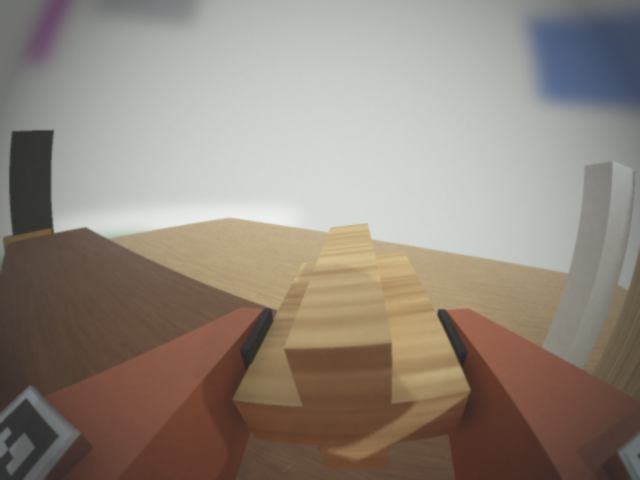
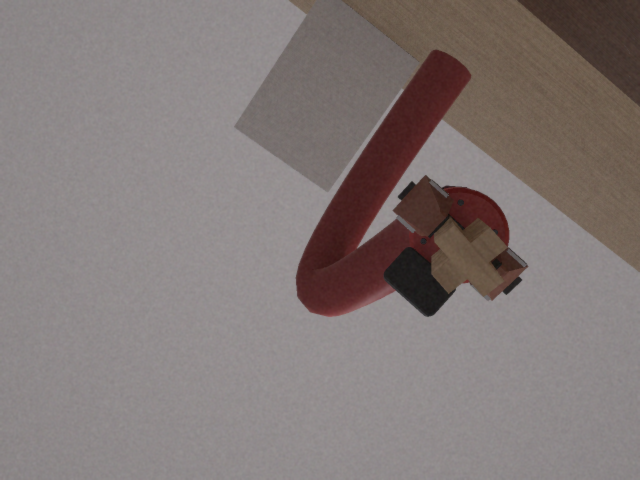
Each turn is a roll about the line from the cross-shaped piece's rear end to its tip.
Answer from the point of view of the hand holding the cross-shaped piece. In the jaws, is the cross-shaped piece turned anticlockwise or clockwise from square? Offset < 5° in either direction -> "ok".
Anticlockwise

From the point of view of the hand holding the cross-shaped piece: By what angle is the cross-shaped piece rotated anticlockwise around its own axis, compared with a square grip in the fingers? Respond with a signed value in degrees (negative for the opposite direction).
6

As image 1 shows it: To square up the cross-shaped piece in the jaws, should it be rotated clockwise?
Yes

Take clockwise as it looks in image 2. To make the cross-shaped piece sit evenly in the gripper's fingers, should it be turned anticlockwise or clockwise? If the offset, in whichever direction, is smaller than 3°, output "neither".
Anticlockwise
